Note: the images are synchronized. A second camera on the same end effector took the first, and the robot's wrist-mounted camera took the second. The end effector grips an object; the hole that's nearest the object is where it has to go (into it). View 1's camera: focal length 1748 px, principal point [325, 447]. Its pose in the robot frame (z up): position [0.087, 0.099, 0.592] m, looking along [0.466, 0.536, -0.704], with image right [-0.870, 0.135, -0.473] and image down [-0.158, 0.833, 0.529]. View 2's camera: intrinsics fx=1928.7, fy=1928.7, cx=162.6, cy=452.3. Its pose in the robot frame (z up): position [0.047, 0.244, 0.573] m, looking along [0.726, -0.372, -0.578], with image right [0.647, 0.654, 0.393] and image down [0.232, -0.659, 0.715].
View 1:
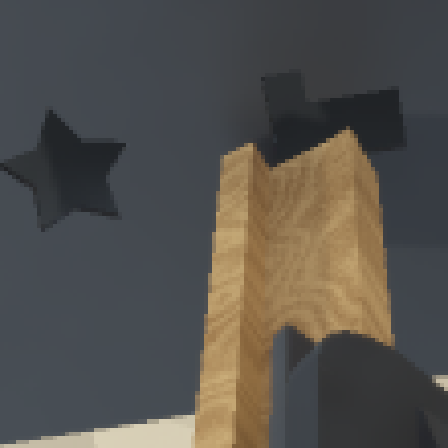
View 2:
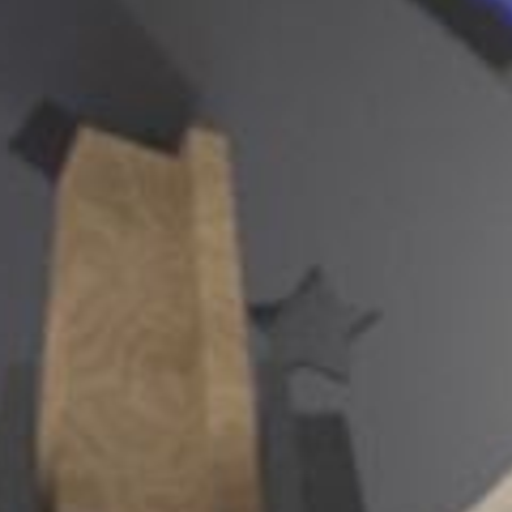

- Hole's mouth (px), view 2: [82, 163]
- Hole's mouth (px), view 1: [337, 128]
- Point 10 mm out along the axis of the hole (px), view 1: [339, 160]
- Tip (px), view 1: [308, 177]
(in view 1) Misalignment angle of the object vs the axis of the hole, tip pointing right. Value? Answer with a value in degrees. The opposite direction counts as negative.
0
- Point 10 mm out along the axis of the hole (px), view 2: [79, 200]
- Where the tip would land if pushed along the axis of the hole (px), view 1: [308, 165]
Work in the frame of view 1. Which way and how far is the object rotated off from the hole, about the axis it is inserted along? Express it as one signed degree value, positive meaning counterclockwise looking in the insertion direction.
+18°
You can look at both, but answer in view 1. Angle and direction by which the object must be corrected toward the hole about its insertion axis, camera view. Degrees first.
18° clockwise
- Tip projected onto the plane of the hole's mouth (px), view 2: [135, 159]
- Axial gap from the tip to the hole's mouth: 4 mm
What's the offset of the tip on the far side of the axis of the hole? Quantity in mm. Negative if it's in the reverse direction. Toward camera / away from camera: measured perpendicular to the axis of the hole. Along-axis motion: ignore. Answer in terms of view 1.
+5
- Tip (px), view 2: [135, 173]
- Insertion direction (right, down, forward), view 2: [-0.01, -0.52, 0.85]
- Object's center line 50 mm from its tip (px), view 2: [135, 402]
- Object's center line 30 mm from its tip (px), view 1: [309, 289]
